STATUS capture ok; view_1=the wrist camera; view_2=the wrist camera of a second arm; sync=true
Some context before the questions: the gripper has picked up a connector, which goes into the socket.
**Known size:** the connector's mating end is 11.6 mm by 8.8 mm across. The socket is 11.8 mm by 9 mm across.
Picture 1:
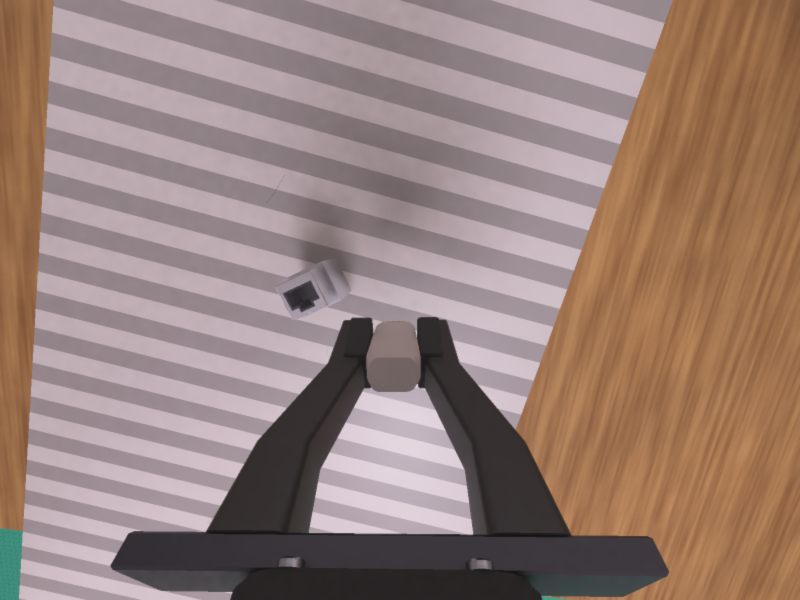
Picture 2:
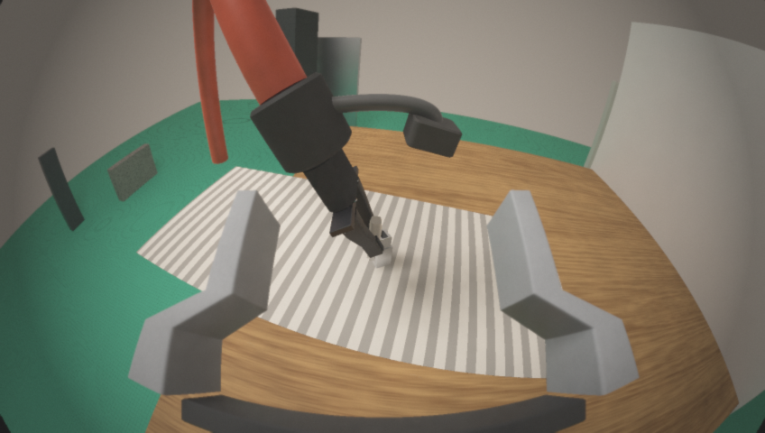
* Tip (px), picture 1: (395, 328)
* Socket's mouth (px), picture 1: (301, 295)
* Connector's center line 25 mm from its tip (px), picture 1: (394, 344)
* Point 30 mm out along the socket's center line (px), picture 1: (273, 310)
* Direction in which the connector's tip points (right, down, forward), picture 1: [0.00, -0.15, 0.99]
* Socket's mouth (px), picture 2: (382, 234)
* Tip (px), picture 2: (371, 257)
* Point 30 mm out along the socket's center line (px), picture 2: (384, 215)
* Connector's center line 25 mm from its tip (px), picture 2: (373, 241)
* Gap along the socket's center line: 1.5 mm
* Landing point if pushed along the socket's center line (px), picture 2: (371, 258)
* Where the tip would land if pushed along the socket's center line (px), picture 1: (396, 327)

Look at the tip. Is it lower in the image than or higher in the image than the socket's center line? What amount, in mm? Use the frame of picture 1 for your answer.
14.0 mm lower

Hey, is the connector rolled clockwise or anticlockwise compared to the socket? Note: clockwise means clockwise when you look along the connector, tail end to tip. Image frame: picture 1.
Clockwise

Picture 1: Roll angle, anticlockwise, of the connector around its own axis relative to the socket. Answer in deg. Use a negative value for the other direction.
-24

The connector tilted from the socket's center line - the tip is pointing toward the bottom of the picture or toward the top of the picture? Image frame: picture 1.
Down
